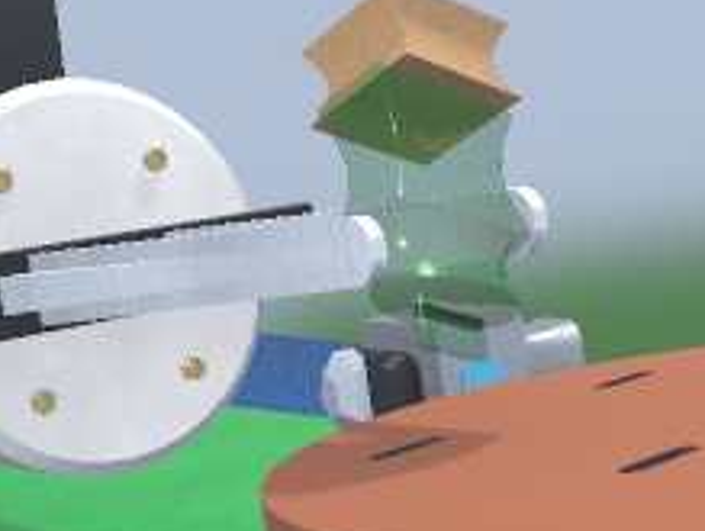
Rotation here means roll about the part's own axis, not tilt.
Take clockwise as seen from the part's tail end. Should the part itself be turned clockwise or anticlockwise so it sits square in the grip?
Clockwise
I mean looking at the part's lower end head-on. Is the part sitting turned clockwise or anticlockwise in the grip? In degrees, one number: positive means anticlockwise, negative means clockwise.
-13.5
